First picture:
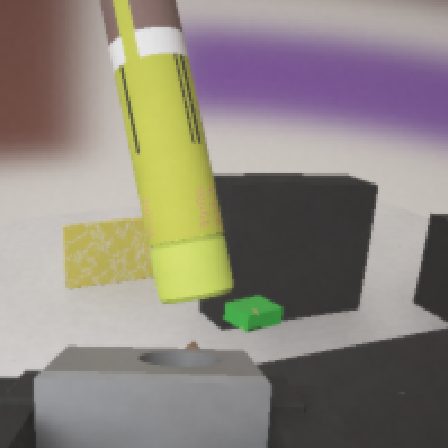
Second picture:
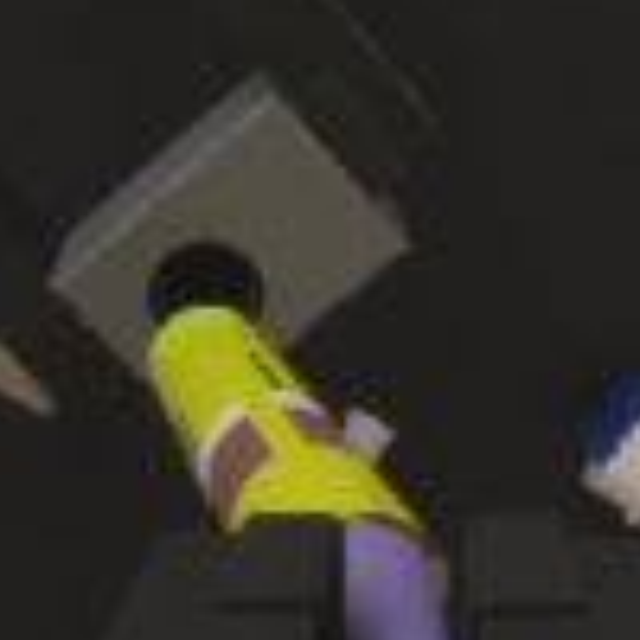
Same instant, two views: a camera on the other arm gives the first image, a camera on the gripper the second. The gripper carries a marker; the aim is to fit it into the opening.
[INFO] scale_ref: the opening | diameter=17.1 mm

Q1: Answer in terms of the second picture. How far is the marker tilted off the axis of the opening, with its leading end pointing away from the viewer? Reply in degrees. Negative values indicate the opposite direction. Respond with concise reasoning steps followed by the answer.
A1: Leading end at (205, 360)
50 mm back along its center line: (269, 460)
If it were straight, that would be at (194, 522)
The difference has a component of 61.5 px toward the viewer
At about 8.22 px/mm, that's 61.5 / 8.22 = 7.5 mm
Its tail end leans asin(7.5 / 50) = 9° that way, so its leading end points away from the viewer
Final answer: 9
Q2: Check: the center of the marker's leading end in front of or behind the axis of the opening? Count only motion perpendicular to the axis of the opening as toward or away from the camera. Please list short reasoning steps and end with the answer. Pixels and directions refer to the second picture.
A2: The second picture: leading end at (205, 360), opening at (206, 297)
The first picture: leading end at (197, 297), opening at (179, 358)
Let g be the gap along the axis, d the offset away from the second picture's camera, and s the offset to the right in the second picture
s ≈ 0.6 mm
In the second picture it looks 8.8 mm out along the axis: 0.32 g + 0.95 d = 8.8
In the first picture it looks 12.9 mm out along the axis: 0.98 g + 0.13 d + 0.13 s = 12.9
Solving: g = 12.4 mm, d = 5.1 mm
Final answer: behind
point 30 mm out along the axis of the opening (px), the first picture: (184, 210)
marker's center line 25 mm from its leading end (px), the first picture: (174, 179)
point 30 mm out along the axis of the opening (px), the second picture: (200, 372)
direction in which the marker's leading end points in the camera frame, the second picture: [-0.28, -0.34, 0.90]
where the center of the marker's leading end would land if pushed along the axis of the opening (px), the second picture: (207, 330)
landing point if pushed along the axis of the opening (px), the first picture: (194, 355)
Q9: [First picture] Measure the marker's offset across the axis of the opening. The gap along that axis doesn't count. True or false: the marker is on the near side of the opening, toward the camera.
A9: False
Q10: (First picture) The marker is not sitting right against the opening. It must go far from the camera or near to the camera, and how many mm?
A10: Near to the camera, by 4.1 mm.
